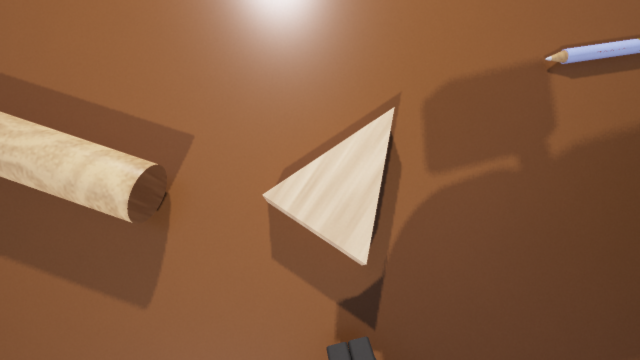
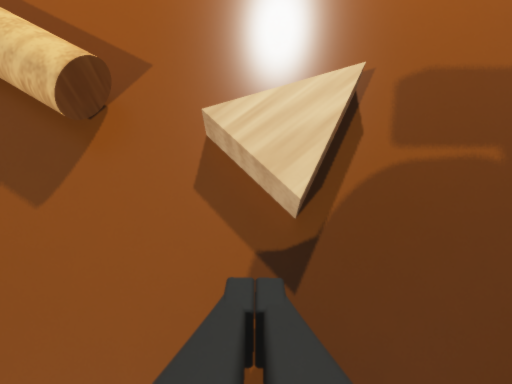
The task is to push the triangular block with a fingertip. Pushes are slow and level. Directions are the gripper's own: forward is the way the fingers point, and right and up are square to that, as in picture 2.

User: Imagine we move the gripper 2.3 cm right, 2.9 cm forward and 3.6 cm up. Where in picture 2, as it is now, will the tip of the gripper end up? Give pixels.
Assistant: (315, 178)

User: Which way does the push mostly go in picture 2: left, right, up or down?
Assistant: up

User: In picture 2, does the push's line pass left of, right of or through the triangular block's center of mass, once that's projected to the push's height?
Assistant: Right of it

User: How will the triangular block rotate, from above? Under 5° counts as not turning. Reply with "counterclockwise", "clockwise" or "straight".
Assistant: counterclockwise

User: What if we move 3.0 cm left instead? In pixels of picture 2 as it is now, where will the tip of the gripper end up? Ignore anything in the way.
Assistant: (160, 300)

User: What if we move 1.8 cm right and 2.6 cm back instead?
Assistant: (328, 356)
